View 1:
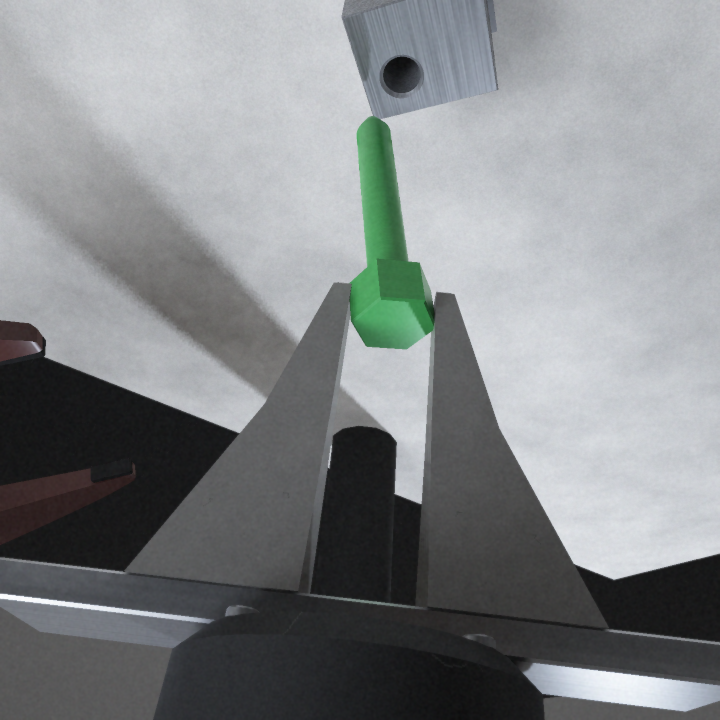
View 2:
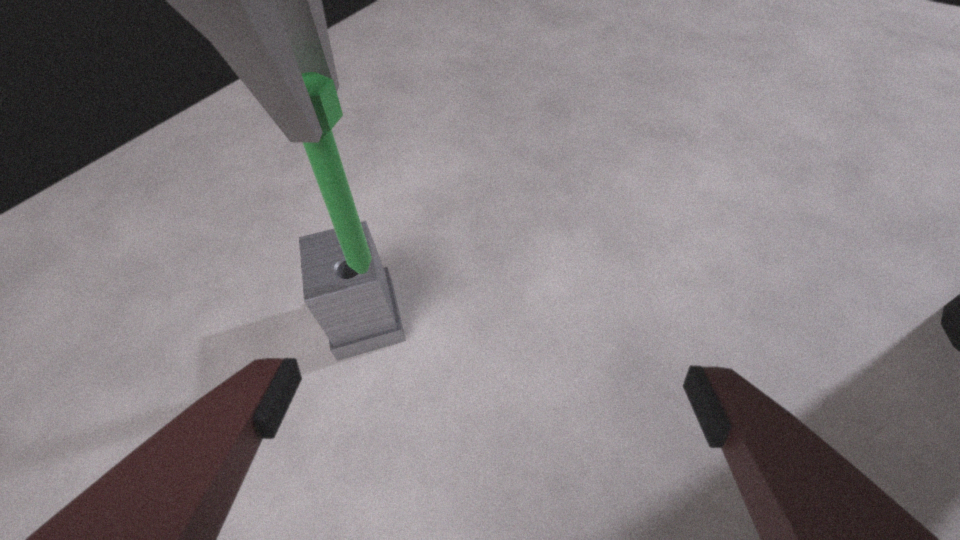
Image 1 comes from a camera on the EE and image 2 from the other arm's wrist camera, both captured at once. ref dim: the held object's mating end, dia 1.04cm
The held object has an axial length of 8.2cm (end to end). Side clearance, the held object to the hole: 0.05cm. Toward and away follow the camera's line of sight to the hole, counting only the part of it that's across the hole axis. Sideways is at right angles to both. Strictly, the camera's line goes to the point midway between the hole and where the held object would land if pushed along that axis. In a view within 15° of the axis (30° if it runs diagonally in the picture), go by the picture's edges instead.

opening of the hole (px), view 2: (348, 267)

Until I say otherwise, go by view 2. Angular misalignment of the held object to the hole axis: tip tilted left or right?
left

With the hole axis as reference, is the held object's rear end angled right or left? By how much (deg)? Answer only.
4 degrees right

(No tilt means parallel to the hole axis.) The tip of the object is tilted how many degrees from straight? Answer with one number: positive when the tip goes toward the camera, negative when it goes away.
+6°

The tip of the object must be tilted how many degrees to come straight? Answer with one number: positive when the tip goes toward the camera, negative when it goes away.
-6°

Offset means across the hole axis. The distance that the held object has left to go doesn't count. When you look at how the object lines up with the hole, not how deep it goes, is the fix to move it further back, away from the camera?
Yes

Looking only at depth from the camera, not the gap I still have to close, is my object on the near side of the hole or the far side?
It's on the near side.
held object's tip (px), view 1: (372, 123)
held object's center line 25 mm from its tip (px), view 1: (377, 172)
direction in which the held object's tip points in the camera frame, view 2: [0.04, 0.69, 0.72]
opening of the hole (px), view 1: (401, 77)
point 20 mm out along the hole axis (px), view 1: (399, 113)
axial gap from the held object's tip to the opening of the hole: 9 mm
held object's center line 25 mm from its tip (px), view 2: (347, 226)
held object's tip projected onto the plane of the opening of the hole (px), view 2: (367, 281)
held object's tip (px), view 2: (362, 270)
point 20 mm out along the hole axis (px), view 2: (334, 239)
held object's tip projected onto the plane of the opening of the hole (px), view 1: (374, 107)
